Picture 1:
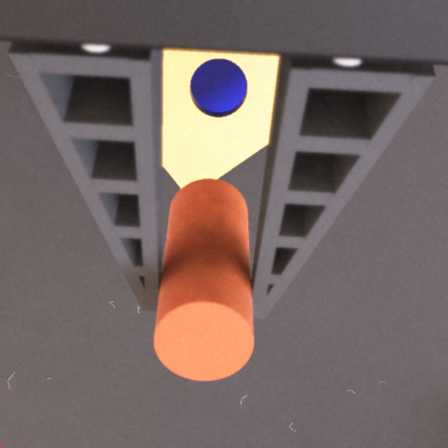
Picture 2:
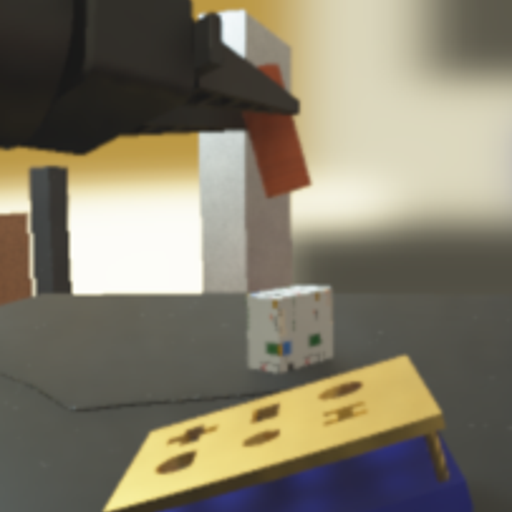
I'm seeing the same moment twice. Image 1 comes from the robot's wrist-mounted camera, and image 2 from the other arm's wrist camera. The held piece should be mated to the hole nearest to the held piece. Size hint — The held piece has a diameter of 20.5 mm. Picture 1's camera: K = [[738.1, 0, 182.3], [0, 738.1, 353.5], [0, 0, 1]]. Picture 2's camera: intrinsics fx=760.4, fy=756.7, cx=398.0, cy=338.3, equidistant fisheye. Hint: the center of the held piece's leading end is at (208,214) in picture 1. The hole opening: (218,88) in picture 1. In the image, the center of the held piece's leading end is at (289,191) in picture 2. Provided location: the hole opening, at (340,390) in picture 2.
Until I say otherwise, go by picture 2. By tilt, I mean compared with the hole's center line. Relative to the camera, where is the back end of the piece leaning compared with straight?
Away from the camera
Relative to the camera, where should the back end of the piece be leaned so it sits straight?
Toward the camera
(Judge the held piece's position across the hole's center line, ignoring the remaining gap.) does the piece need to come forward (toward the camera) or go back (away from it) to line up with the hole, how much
forward, 3.7 mm
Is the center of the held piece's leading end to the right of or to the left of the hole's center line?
right
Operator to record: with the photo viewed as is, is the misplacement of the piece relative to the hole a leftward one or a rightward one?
Rightward
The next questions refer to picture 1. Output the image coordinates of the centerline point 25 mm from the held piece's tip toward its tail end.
(206,265)
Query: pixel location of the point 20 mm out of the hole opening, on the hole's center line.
(217,107)
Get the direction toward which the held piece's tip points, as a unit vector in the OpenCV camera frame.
[0.05, -0.63, 0.78]
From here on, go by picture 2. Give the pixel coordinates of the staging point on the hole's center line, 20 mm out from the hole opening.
(327,348)
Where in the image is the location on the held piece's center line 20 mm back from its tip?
(276,147)
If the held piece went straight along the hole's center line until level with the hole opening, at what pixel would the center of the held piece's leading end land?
(348,385)
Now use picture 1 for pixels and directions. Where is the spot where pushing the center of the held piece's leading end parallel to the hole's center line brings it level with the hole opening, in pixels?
(216,103)
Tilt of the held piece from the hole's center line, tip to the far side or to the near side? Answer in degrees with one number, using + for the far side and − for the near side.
-2
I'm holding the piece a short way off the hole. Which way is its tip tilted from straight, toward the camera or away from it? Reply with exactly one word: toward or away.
toward
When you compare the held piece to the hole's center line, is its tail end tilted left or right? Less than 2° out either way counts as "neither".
neither
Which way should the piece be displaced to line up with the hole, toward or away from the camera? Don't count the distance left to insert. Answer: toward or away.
toward
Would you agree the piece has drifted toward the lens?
No
